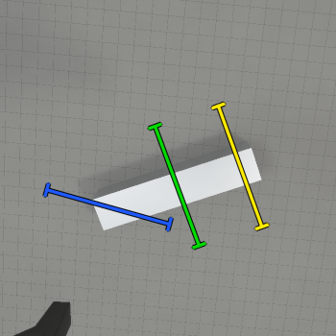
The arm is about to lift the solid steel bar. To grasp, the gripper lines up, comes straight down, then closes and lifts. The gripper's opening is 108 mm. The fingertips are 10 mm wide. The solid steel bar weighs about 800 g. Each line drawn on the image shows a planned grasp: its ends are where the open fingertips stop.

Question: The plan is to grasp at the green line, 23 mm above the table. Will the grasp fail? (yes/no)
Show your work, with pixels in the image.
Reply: Open fingertips: [154, 126] and [199, 245]
Way in: clear.
The fingers overlap it by 5 mm from their tips.
Width at the pads: 27 mm
Once gripped, the pads press on it head-on.
Weight: about 800 g
Center of mass: [176, 184], 2 mm horizontally from the middle of where it's gripped
The pads can hold that.
Answer: no
